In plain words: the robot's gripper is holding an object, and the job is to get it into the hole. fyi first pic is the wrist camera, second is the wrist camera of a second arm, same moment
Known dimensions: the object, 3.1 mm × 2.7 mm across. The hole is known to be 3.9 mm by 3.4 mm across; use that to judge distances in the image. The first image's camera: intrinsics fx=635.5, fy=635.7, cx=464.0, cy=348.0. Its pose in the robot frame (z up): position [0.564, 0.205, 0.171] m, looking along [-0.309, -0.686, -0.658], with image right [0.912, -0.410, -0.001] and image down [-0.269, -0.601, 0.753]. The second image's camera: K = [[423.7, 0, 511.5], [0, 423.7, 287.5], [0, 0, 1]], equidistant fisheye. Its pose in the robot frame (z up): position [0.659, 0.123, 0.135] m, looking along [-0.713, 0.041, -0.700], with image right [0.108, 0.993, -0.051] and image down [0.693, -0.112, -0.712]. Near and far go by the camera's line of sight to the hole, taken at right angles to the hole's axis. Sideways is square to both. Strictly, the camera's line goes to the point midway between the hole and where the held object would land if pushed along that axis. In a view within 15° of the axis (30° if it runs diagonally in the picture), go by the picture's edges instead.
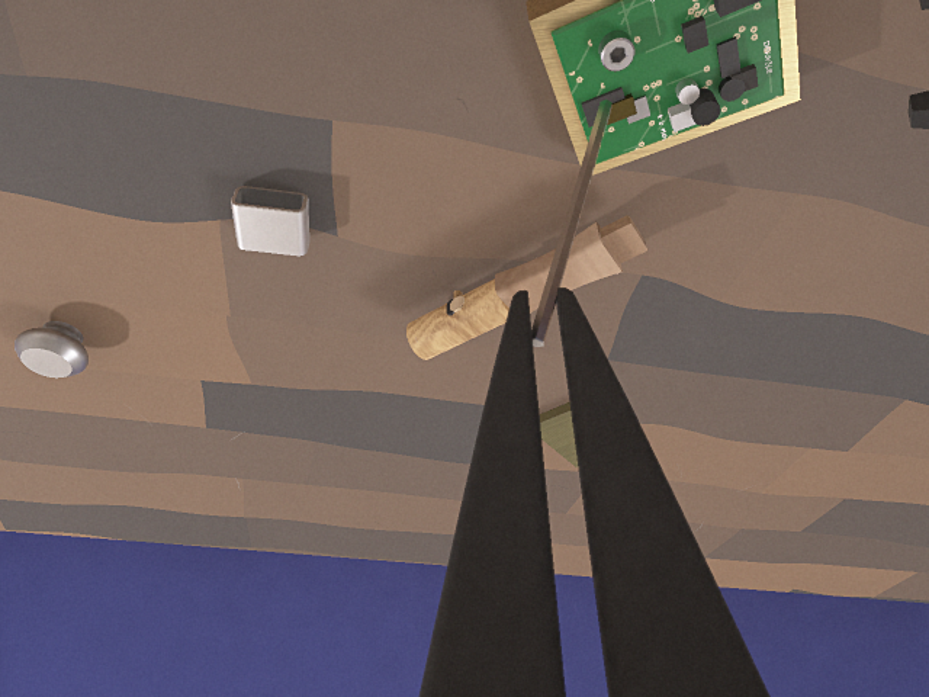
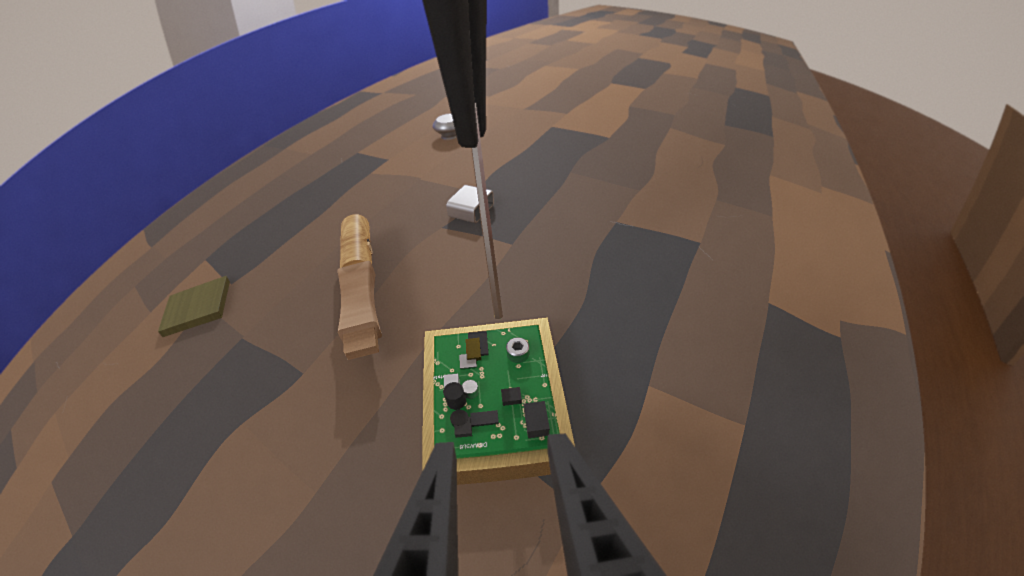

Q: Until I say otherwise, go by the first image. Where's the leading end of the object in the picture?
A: [606, 104]
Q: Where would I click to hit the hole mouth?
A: [618, 55]
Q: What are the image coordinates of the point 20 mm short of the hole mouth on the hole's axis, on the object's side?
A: [632, 97]
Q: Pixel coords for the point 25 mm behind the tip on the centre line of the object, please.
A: [585, 176]
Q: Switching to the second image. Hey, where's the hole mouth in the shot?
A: [517, 345]
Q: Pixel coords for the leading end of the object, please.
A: [498, 317]
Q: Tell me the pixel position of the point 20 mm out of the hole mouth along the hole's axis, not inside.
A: [514, 306]
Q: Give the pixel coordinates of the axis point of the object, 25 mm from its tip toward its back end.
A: [489, 247]
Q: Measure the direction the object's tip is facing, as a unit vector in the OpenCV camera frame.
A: [0.11, 0.90, 0.42]
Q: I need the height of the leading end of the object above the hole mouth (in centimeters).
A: 0.94 cm
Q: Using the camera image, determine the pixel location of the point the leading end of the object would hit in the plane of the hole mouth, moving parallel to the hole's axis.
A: [500, 334]
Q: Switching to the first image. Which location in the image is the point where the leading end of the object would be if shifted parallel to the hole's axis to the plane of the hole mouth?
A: [600, 85]
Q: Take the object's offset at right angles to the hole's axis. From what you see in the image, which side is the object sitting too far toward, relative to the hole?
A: The left
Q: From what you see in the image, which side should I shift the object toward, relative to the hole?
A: The right
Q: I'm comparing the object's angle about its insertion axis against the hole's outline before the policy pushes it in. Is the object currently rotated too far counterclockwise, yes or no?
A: No.
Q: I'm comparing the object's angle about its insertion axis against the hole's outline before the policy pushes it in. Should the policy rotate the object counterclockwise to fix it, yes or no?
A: Yes.
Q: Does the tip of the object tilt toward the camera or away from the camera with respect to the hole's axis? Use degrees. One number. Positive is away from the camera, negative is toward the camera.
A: -1
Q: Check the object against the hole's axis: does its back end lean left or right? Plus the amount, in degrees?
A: left, 19 degrees
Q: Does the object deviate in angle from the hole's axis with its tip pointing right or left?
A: right
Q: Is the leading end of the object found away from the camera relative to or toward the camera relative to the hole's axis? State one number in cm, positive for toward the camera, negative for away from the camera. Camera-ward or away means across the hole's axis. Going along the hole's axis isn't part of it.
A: -0.52
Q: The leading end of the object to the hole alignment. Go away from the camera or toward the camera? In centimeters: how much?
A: toward, 0.52 cm
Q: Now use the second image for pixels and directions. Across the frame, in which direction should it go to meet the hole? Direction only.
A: right
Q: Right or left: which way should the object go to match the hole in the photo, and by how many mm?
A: Right, 5.5 mm
